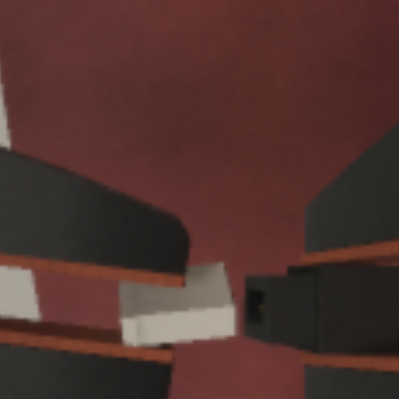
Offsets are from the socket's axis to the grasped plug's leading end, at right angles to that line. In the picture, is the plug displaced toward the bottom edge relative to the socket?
No
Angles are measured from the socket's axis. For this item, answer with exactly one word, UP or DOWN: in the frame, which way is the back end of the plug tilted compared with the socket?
DOWN
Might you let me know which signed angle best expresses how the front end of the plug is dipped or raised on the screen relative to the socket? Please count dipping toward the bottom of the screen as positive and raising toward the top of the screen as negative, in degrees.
-6.5°
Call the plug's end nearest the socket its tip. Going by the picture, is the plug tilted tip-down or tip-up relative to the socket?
tip-up
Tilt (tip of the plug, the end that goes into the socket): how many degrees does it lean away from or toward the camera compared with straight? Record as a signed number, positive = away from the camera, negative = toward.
-5.0°
